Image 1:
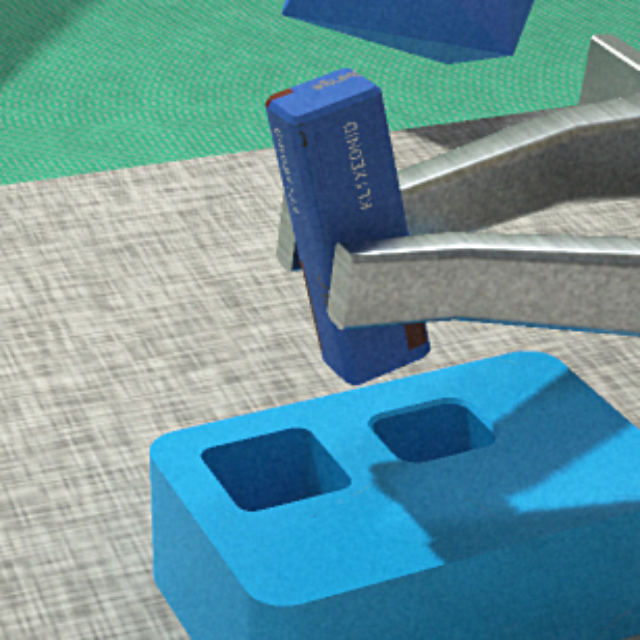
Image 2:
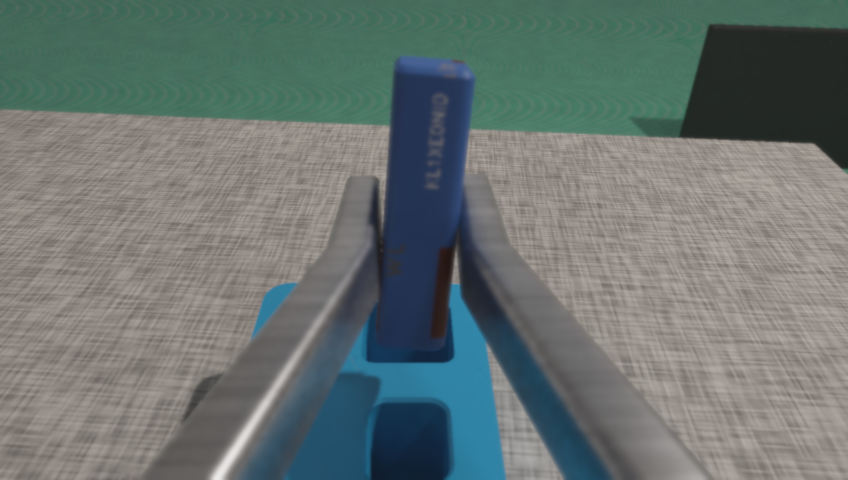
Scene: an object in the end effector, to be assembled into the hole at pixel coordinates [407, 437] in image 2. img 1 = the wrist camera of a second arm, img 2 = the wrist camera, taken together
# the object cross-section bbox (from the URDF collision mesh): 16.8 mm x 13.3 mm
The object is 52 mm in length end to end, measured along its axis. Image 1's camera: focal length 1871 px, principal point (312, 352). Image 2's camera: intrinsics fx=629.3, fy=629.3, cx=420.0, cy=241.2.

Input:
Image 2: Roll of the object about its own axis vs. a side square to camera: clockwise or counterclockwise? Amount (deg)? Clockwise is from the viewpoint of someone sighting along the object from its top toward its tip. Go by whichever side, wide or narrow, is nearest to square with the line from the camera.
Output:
Counterclockwise, 3 degrees
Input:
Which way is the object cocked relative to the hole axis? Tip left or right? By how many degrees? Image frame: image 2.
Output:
Left, 4 degrees
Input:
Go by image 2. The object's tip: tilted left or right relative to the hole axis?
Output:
Left
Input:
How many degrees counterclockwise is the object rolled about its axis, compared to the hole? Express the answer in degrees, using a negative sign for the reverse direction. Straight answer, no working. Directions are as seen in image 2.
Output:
0
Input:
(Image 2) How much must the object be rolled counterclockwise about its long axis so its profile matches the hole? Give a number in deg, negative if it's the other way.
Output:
0
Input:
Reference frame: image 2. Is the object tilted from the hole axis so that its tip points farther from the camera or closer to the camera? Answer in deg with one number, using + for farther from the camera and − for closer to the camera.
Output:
-11
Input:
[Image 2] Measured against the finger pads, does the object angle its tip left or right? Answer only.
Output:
Left
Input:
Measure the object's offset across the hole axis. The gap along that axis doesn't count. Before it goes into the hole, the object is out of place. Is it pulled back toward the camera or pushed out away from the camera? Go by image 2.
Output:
Pushed out
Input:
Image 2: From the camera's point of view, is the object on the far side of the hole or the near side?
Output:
The far side
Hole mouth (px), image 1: (433, 429)
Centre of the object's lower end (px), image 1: (377, 358)
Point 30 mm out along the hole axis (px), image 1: (442, 285)
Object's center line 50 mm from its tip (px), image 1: (323, 101)
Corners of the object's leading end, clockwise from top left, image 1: (326, 360), (399, 330), (429, 355), (354, 387)
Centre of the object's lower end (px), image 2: (409, 329)
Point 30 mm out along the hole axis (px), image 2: (409, 323)
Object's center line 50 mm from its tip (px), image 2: (432, 74)
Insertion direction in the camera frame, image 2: [-0.02, 0.83, 0.55]
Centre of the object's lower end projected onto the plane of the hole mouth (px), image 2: (408, 391)
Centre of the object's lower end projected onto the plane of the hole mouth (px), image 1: (374, 443)
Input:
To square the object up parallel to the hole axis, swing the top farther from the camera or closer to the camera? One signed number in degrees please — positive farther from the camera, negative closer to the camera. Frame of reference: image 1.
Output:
+2
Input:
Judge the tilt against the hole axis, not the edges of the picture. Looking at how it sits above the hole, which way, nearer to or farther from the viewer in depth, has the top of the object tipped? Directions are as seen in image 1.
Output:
Toward the viewer
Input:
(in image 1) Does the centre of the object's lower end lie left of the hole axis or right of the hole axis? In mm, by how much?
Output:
Left, 11 mm
